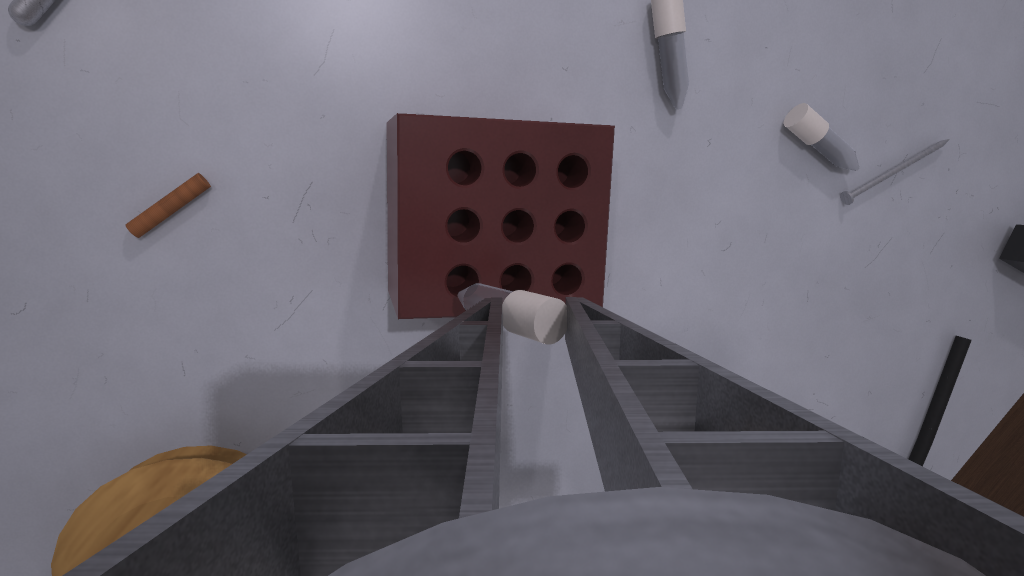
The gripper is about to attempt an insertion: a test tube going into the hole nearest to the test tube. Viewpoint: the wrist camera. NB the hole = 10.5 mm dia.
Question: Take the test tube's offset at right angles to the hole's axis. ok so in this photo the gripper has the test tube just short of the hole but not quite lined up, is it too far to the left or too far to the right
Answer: too far to the left
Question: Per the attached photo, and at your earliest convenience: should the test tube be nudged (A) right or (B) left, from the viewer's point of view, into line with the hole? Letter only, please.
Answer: A
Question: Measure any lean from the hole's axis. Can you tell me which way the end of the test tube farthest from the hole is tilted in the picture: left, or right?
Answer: Right
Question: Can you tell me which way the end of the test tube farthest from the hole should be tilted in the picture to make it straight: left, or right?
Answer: Left
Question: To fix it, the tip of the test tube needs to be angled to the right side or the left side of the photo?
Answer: It needs to be angled to the right side.
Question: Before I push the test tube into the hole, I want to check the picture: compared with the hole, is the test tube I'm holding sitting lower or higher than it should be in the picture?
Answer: lower
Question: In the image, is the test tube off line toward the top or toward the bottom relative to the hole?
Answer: Toward the bottom
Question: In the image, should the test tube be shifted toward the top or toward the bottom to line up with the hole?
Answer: Toward the top
